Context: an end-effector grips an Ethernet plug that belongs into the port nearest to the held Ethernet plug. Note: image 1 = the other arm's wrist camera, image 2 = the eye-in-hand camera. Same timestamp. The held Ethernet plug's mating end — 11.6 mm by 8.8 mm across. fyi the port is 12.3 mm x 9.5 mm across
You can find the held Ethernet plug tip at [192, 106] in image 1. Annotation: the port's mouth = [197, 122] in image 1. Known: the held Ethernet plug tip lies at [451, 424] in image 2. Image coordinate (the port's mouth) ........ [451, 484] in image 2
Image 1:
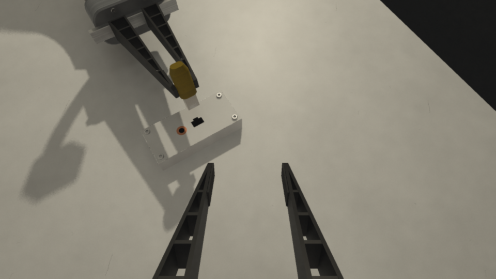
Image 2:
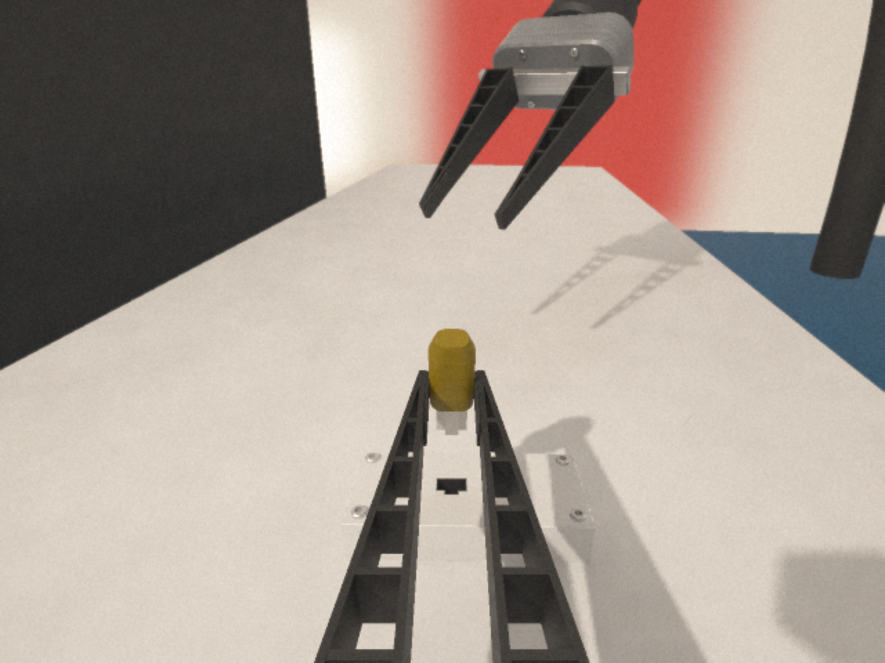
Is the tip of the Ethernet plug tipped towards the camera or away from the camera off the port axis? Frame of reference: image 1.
Towards
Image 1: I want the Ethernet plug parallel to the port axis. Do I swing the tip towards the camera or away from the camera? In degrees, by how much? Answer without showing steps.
Away, 17°
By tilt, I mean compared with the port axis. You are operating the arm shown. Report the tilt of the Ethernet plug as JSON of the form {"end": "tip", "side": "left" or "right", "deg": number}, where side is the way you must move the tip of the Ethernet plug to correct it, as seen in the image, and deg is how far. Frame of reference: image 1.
{"end": "tip", "side": "left", "deg": 5}
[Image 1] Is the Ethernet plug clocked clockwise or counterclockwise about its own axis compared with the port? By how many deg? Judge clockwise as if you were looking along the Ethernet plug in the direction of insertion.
Counterclockwise, 1°
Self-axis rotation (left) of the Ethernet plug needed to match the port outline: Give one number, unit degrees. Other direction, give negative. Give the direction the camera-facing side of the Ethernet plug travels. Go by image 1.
1
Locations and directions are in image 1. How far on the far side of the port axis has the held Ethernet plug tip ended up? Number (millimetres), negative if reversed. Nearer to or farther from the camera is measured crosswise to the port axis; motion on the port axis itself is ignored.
0.1
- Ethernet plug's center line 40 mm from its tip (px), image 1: [178, 71]
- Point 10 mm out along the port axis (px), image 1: [196, 117]
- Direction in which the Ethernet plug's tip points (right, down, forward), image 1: [0.16, 0.65, 0.74]
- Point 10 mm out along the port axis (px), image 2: [451, 465]
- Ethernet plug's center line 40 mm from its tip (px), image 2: [451, 351]
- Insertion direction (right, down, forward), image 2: [0.00, 0.91, 0.42]
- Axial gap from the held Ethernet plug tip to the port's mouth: 30.3 mm
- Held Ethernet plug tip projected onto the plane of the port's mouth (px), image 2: [451, 484]
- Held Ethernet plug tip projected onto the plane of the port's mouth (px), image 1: [197, 122]
